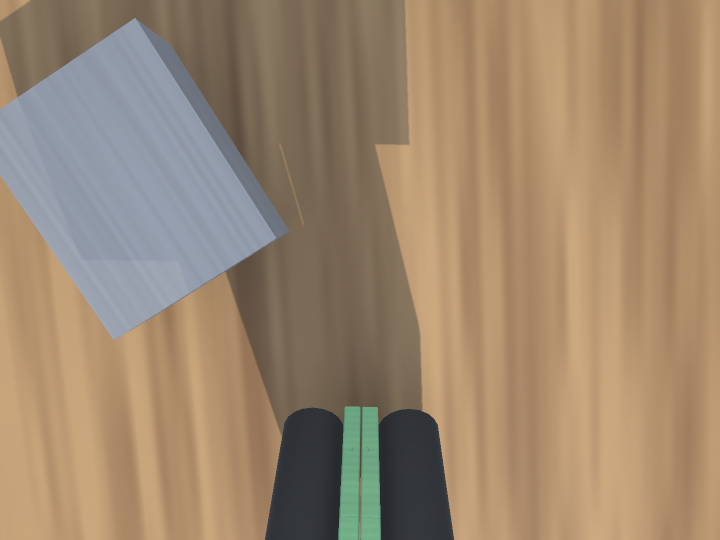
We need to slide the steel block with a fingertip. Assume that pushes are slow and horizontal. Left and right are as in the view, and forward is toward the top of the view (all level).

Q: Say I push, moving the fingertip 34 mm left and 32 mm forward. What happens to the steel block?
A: It slides, and turns clockwise by about 30° (seen from above).

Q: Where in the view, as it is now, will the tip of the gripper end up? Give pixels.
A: (146, 268)
